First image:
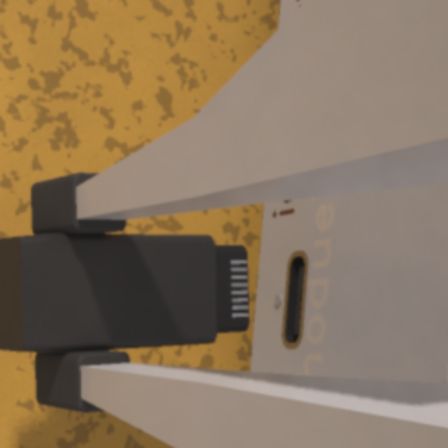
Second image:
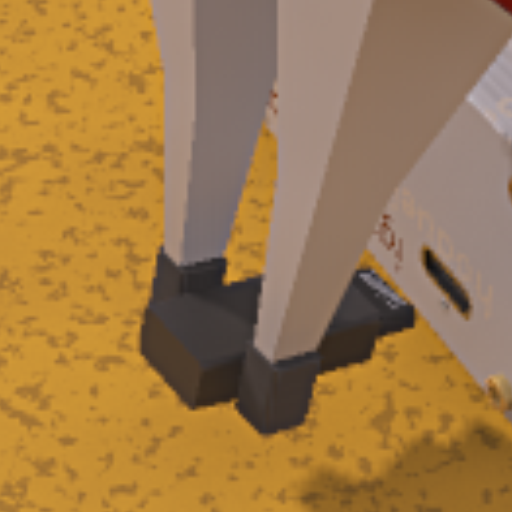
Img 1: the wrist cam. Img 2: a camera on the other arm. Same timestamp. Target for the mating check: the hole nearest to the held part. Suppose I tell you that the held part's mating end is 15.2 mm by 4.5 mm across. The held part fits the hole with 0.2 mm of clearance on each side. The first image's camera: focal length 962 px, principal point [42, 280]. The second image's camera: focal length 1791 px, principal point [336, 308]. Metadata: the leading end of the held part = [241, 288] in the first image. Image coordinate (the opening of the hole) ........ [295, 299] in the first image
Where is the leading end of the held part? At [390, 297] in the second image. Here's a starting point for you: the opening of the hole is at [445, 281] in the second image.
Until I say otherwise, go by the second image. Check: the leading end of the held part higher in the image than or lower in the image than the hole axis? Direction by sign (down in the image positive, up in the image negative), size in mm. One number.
-0.6

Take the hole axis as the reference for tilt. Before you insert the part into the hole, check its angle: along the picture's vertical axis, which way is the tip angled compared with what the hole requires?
Down

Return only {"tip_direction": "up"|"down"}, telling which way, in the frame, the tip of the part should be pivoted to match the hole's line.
{"tip_direction": "up"}

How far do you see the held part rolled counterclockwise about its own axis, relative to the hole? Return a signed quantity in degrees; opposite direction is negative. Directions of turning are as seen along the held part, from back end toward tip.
0

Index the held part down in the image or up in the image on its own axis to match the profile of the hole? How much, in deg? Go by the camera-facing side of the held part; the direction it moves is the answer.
0 deg

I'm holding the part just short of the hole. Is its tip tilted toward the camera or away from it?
Away from the camera.

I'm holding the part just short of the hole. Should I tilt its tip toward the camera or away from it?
Toward the camera.
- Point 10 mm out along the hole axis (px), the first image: [244, 293]
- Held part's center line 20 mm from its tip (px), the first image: [147, 290]
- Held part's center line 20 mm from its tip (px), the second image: [298, 322]
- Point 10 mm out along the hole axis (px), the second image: [396, 298]
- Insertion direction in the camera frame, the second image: [0.88, -0.30, 0.36]
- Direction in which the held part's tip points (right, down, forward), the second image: [0.79, -0.22, 0.57]
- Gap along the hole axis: 10.8 mm
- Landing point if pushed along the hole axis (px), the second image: [443, 278]
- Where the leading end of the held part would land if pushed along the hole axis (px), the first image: [295, 295]

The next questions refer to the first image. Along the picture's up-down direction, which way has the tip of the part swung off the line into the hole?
Upward

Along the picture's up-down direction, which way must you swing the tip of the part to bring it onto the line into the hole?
Downward

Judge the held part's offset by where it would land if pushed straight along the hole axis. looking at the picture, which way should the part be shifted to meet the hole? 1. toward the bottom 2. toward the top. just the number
1

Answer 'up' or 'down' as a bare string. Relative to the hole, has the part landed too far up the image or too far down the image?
up
